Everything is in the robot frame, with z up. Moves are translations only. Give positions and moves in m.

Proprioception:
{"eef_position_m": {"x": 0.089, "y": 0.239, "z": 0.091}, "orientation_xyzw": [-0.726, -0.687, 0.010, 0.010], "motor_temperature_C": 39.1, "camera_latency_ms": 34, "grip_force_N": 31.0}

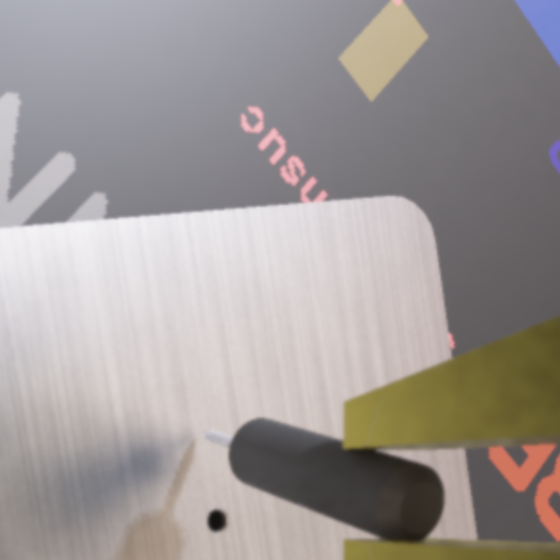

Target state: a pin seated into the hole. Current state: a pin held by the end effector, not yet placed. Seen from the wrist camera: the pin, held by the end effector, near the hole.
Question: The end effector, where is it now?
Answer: {"x": 0.089, "y": 0.239, "z": 0.091}

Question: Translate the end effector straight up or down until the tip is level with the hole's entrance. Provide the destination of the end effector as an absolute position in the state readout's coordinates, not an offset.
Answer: {"x": 0.089, "y": 0.239, "z": 0.090}
